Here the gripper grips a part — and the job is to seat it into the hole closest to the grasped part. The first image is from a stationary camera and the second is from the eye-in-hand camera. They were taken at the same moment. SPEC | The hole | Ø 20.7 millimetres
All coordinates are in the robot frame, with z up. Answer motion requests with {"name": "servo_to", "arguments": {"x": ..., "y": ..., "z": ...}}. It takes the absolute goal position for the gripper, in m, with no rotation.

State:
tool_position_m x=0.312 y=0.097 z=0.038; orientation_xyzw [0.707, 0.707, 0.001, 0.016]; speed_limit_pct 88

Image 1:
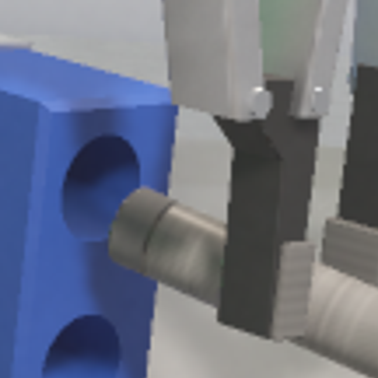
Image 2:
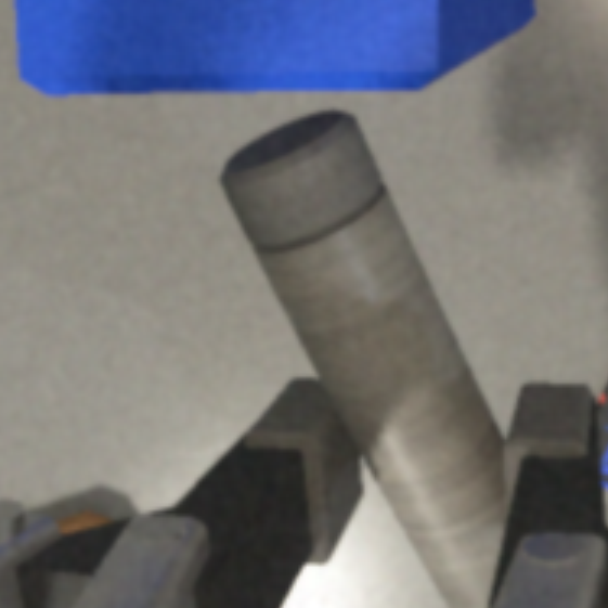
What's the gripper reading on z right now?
0.038
